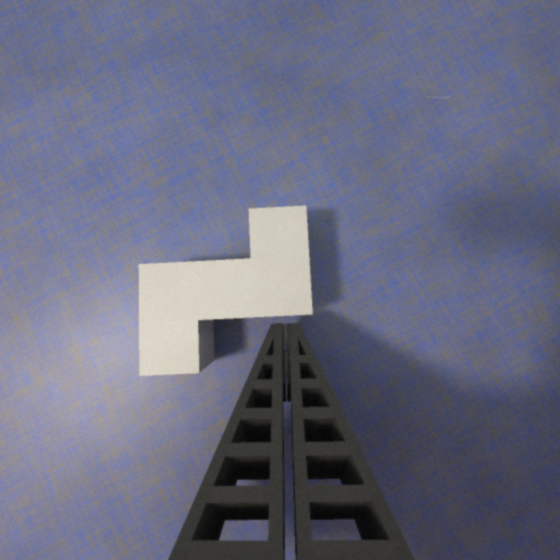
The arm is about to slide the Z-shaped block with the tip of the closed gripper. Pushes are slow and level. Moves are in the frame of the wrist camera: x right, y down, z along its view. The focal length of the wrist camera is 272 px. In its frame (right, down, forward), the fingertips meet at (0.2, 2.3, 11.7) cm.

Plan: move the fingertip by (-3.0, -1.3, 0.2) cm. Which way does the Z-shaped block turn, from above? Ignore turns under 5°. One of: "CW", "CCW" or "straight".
straight
